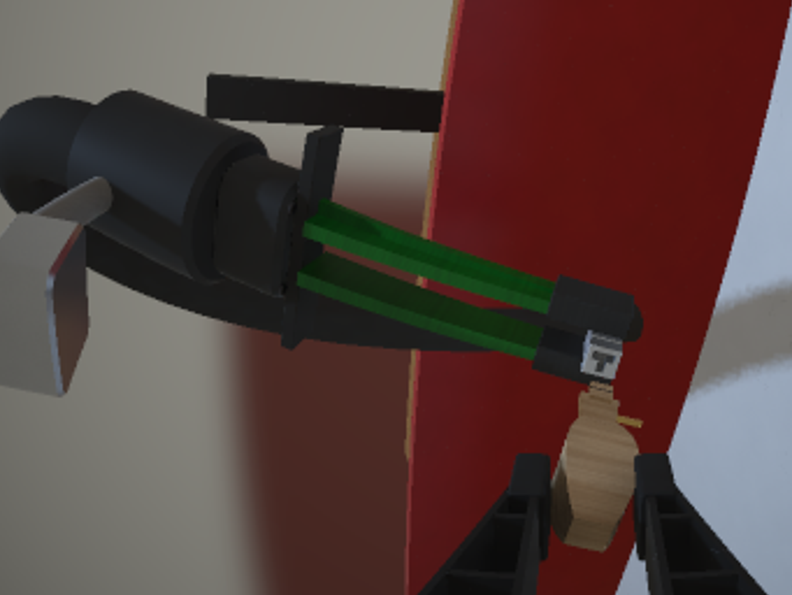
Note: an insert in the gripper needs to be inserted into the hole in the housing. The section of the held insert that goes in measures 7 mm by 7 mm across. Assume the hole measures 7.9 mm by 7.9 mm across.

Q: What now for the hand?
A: It's lined up and straight, so guide it straight in.
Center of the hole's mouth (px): x=601, y=362
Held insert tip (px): x=599, y=391
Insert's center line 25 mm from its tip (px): x=595, y=438
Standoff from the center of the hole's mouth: 18.8 mm
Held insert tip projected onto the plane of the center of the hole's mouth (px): x=601, y=362
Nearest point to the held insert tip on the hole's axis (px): x=599, y=391
